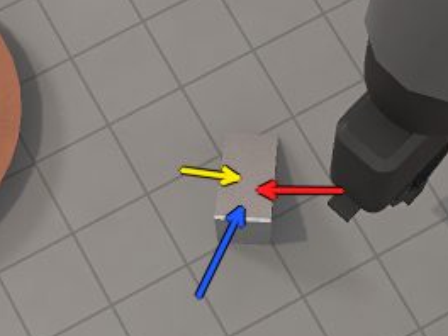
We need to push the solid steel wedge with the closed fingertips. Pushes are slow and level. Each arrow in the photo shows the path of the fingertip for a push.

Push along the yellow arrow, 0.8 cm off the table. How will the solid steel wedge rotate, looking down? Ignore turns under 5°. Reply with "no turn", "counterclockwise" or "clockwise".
clockwise
